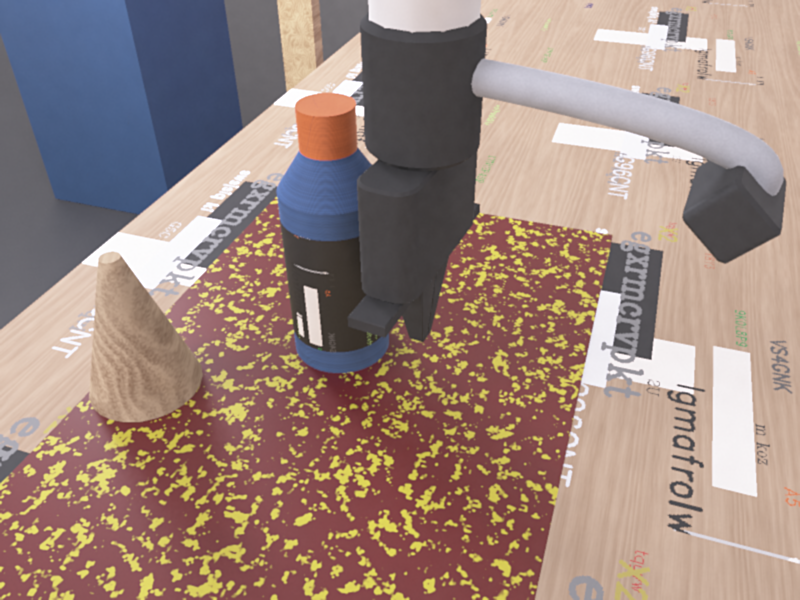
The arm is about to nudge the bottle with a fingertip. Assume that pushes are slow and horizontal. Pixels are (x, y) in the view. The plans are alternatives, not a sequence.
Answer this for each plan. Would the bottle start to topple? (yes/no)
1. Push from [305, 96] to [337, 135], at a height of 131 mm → yes
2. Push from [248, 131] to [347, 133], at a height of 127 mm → yes
